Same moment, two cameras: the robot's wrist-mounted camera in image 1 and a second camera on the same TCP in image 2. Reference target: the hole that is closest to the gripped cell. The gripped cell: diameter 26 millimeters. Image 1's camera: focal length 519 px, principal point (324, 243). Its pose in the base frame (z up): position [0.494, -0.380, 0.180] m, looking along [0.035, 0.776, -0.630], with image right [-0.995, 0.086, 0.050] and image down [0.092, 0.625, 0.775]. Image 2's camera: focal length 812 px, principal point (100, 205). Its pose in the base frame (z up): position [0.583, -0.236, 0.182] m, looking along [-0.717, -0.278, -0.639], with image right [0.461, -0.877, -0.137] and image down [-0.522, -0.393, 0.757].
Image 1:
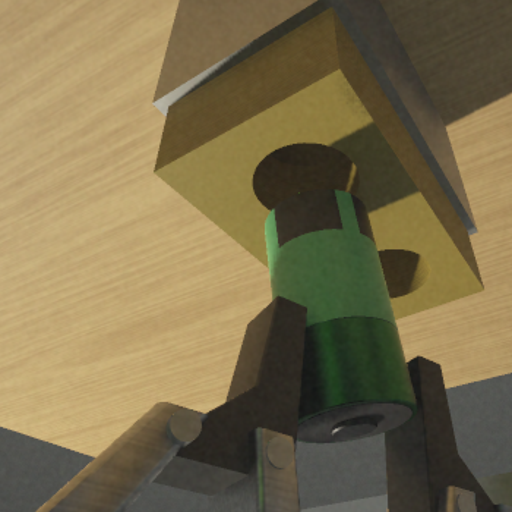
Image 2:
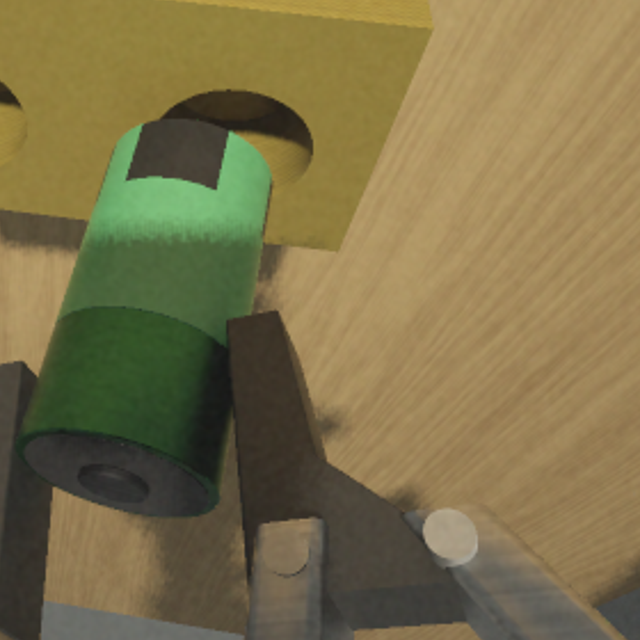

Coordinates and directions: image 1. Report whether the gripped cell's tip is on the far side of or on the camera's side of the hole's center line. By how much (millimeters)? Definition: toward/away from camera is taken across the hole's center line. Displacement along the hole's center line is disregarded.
Far side, 6.0 mm
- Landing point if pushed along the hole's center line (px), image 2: (193, 141)
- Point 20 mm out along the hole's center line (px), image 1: (308, 246)
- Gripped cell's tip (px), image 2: (190, 175)
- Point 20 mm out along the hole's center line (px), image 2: (225, 246)
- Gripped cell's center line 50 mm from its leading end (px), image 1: (353, 424)
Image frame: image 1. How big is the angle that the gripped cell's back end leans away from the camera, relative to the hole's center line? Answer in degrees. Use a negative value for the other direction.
4.2
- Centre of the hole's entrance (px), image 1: (306, 184)
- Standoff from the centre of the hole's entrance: 7.6 mm
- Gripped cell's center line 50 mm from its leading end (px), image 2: (114, 478)
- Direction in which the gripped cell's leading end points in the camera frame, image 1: [-0.15, -0.81, 0.57]
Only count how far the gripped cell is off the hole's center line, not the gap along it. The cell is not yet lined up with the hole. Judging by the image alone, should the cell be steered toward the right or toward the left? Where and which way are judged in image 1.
Toward the left
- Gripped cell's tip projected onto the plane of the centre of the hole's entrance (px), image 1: (315, 200)
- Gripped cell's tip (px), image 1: (316, 222)
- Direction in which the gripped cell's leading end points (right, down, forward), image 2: [0.25, -0.77, 0.59]
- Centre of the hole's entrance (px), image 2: (230, 150)
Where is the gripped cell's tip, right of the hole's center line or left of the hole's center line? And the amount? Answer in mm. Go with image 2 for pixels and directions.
Left, 6.1 mm
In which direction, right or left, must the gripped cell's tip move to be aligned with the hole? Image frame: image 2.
Right
